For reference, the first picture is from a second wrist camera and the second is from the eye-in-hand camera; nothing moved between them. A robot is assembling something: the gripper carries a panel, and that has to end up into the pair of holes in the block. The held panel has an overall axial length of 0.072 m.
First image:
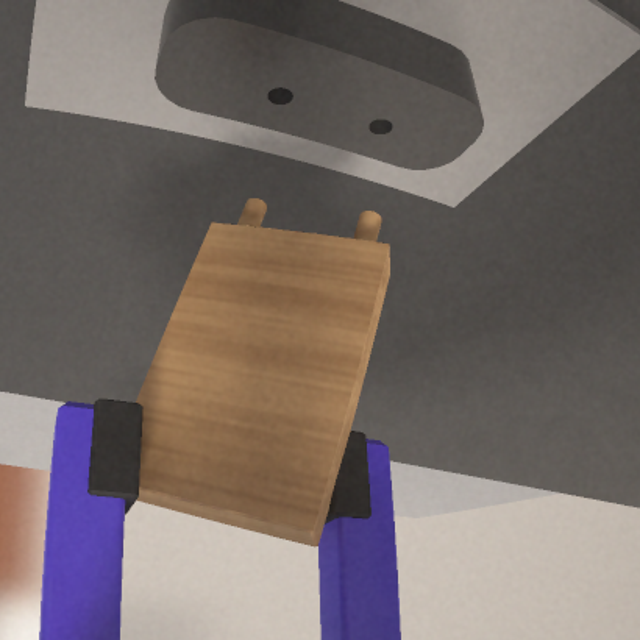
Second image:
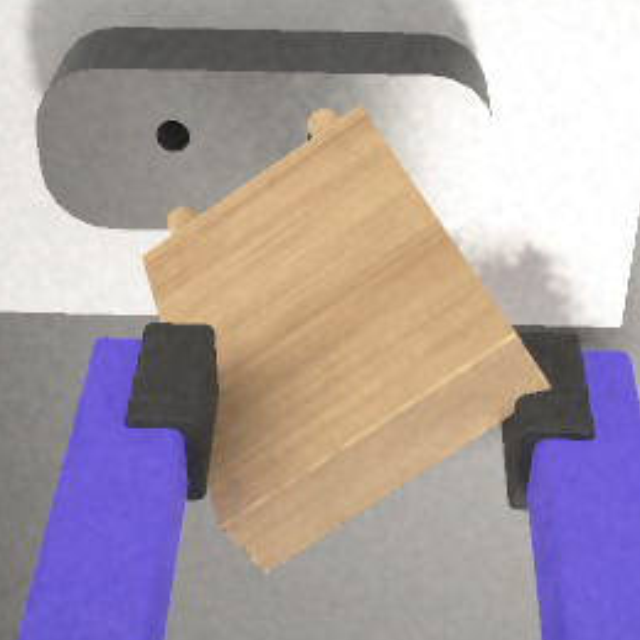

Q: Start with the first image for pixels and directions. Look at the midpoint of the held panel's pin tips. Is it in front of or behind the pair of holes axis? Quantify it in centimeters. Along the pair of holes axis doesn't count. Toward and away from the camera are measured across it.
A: Behind, 0.46 cm
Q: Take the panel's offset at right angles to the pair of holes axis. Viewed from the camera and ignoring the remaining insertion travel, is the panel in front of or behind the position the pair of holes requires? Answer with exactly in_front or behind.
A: behind
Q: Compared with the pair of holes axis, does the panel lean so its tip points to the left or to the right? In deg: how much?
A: Right, 15°
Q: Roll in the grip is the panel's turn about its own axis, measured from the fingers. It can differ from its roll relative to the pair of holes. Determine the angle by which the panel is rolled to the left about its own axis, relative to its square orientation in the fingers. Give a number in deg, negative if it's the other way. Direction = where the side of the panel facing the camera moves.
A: 32
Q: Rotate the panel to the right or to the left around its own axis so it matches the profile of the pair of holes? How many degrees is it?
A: Right, 32°
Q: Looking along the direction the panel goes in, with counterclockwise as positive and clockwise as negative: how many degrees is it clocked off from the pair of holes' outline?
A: 32°
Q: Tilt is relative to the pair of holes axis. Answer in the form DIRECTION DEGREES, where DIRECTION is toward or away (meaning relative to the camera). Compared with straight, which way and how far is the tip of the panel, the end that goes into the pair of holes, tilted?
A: away 8
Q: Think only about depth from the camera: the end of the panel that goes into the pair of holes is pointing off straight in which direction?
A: Away from the camera
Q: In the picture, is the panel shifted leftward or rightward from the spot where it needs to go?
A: It's shifted leftward.
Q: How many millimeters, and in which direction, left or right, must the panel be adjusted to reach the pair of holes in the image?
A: 5.4 mm, right
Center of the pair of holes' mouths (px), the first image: [332, 111]
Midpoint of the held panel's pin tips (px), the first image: [313, 209]
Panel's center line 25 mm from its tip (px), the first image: [283, 296]
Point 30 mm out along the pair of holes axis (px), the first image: [337, 211]
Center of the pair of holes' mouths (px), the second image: [249, 138]
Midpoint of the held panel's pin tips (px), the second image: [251, 171]
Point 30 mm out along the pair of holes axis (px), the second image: [232, 220]
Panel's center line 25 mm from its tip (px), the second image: [288, 250]
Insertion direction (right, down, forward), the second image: [0.04, -0.57, 0.82]
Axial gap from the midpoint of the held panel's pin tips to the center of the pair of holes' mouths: 2.61 cm
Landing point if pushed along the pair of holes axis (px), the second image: [264, 103]
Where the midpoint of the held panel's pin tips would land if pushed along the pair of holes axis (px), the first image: [310, 124]
